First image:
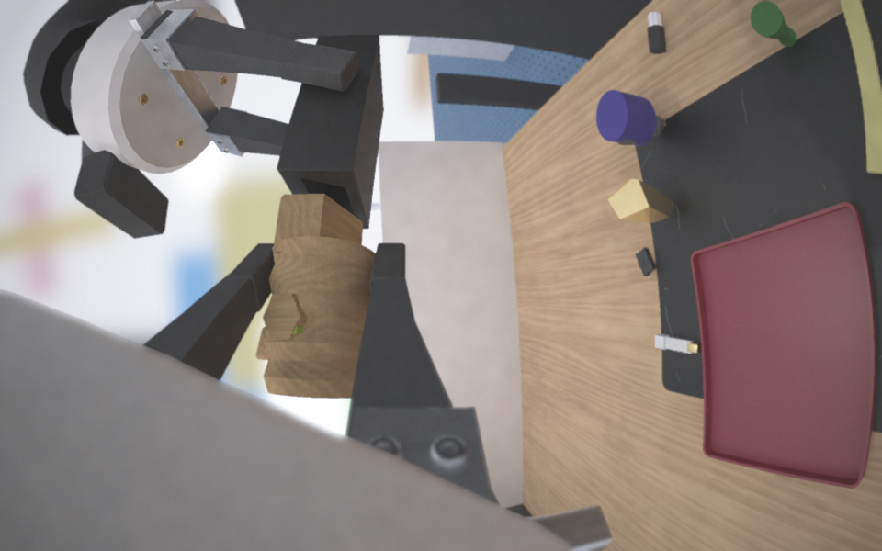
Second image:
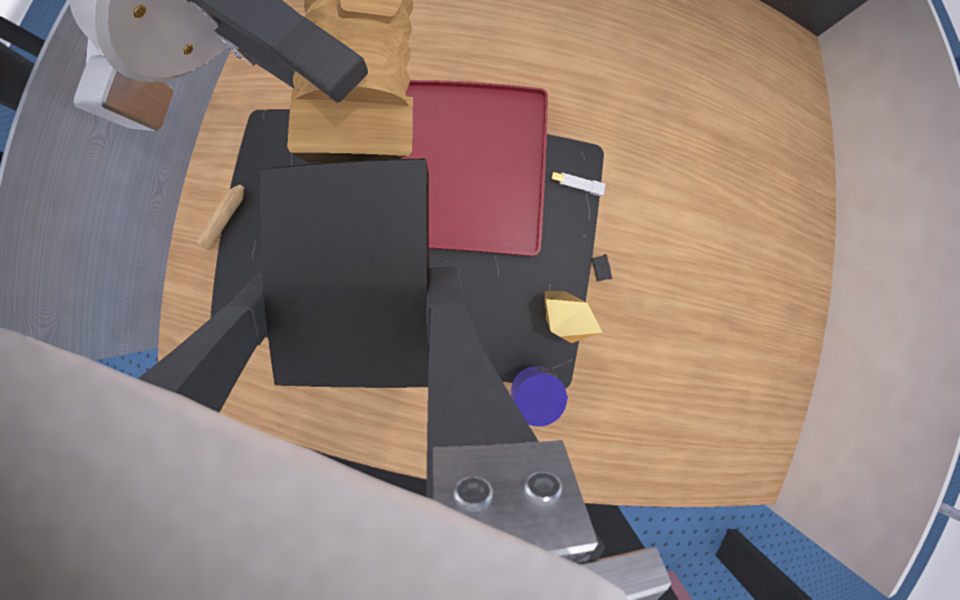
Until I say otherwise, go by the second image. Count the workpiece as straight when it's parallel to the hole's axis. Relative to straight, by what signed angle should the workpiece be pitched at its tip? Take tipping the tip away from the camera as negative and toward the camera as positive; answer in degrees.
-2.7°
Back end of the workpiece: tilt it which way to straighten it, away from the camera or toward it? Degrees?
Toward the camera, 2.7°
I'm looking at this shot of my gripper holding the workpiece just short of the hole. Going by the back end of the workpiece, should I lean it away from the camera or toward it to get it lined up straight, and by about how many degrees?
Toward the camera, 2.7°
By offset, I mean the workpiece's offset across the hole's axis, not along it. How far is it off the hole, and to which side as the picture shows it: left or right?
0.8 mm to the left
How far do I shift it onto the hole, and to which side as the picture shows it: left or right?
0.8 mm to the right
